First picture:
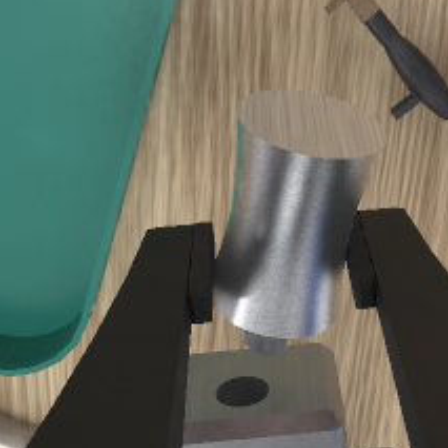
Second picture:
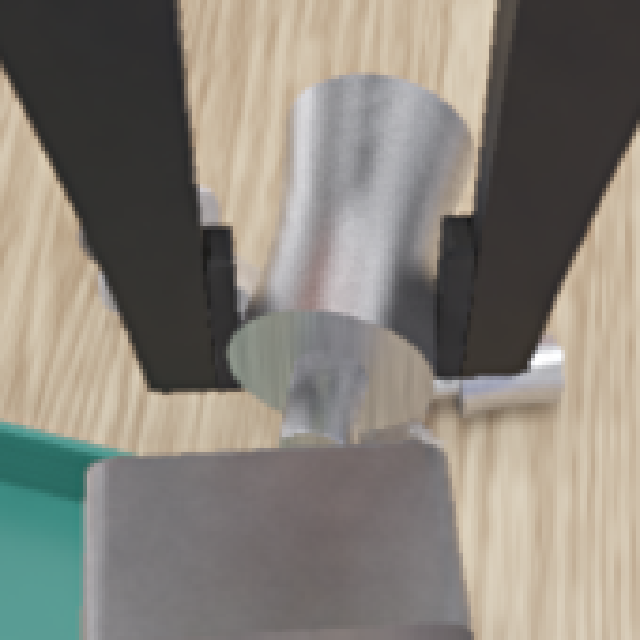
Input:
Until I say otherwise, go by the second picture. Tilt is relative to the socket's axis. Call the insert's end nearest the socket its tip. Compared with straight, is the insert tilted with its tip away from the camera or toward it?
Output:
It's tilted with its tip away from the camera.
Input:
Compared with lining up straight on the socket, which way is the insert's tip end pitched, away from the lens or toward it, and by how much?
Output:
Away from the lens, 10°
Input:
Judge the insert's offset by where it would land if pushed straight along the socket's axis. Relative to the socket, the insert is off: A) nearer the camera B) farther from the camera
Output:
B
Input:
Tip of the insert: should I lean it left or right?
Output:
Right.
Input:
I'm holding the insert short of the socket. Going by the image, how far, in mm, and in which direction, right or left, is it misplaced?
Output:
3.1 mm, right
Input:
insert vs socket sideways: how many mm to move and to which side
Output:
3.1 mm, left
